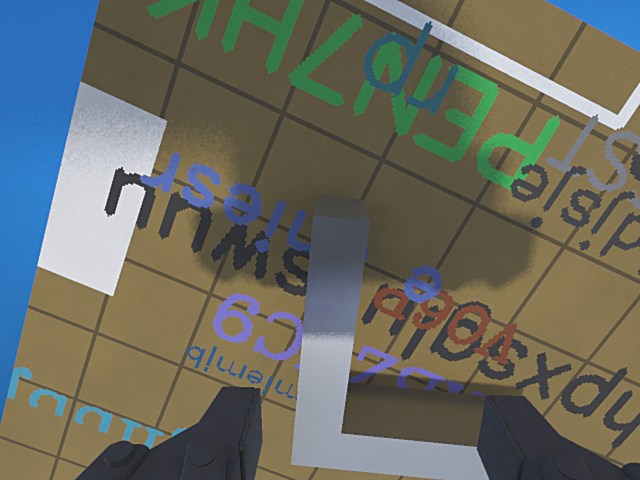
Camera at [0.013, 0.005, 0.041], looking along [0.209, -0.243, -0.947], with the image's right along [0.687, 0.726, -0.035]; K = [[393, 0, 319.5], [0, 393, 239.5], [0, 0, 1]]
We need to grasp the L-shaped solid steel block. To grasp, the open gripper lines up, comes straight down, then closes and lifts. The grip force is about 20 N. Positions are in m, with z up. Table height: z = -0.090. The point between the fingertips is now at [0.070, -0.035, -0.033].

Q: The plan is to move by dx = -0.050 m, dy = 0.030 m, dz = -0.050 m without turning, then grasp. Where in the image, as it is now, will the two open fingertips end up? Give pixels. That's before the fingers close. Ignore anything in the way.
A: [242, 147] and [407, 150]

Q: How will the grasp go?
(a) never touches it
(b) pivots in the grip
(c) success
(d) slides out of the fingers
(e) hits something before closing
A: a

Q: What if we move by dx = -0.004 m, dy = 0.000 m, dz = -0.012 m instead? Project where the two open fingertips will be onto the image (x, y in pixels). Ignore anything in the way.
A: [259, 372] and [456, 379]

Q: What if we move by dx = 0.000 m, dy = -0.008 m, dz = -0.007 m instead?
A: [244, 412] and [445, 419]
